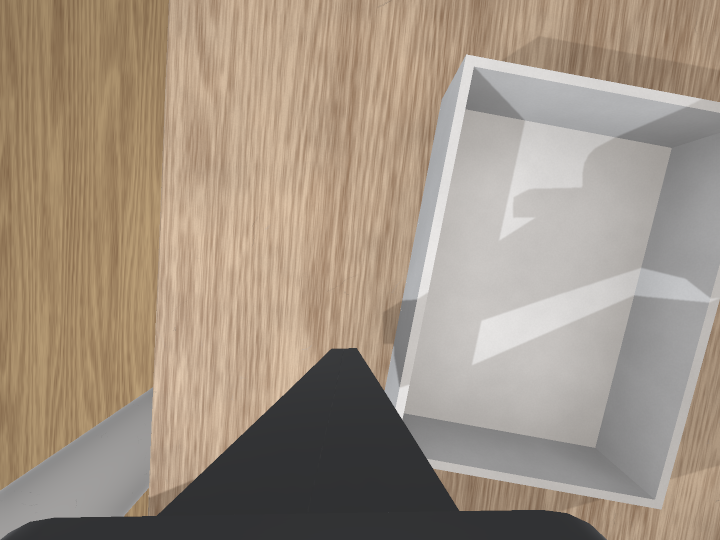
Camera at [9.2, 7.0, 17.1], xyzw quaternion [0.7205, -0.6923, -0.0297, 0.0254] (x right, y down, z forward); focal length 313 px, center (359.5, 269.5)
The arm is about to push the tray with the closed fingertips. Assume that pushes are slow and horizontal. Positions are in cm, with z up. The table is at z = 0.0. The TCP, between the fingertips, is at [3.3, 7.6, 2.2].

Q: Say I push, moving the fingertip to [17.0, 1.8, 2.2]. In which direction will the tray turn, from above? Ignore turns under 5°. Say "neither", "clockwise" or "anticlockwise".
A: clockwise

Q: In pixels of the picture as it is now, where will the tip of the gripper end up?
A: [482, 77]

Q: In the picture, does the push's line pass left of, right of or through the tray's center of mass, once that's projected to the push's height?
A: Left of it
